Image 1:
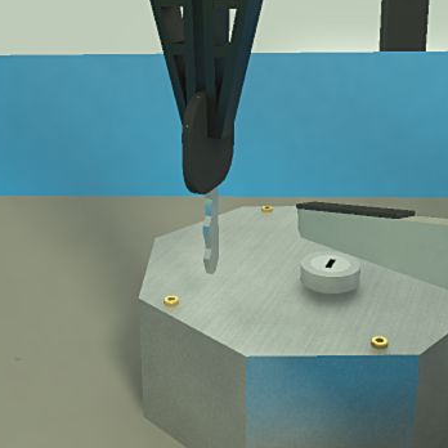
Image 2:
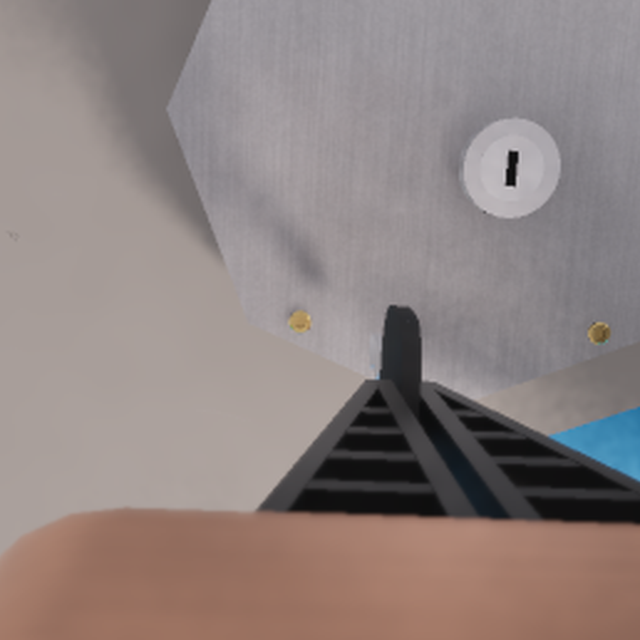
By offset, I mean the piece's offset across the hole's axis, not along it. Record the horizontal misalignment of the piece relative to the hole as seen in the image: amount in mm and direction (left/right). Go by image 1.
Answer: 35.9 mm left
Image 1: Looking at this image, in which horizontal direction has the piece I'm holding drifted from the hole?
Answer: To the left.
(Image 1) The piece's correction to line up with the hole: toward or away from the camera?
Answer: Away
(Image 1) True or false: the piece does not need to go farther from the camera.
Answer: False
